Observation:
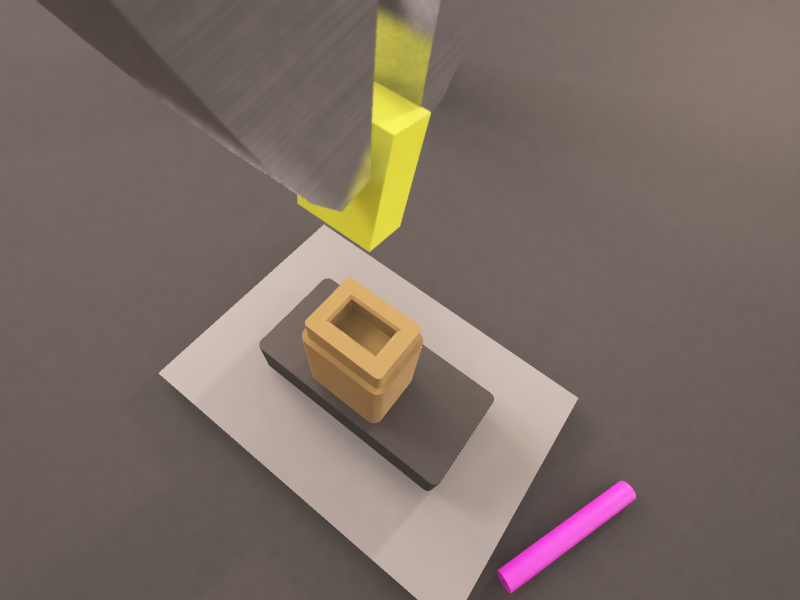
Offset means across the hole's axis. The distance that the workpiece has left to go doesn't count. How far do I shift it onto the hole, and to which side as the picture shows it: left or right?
3.3 mm to the right
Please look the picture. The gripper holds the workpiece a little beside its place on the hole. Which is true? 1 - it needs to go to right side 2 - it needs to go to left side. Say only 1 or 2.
1
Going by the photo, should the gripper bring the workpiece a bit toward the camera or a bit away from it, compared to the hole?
A bit away from the camera, 3.2 mm.
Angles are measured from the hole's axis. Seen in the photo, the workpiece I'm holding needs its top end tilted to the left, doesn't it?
Yes
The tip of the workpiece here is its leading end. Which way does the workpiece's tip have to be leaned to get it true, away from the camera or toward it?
Away
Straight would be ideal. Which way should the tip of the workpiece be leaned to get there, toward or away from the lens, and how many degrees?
Away from the lens, 8°
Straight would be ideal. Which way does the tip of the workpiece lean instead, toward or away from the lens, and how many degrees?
Toward the lens, 8°
